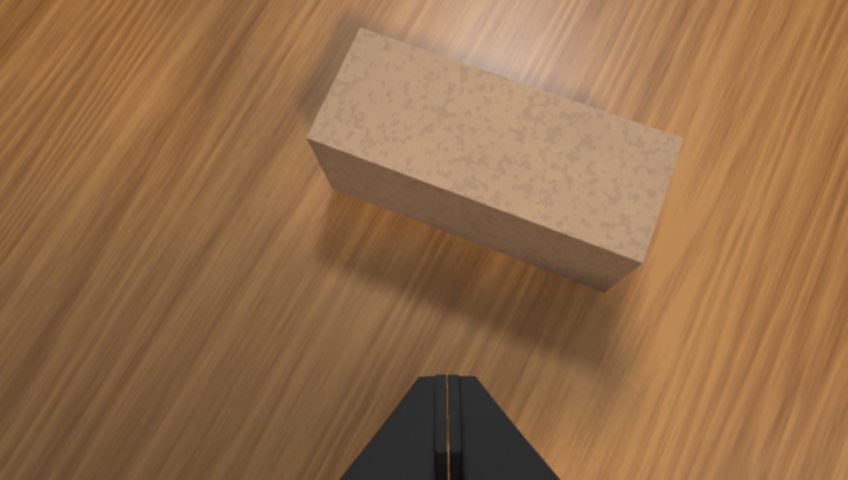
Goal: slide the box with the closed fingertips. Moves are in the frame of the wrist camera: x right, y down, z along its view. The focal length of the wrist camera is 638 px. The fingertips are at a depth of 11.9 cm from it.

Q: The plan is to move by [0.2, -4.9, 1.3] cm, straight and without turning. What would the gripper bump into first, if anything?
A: The box

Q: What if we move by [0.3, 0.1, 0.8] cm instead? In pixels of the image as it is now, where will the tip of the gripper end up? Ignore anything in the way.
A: [460, 390]
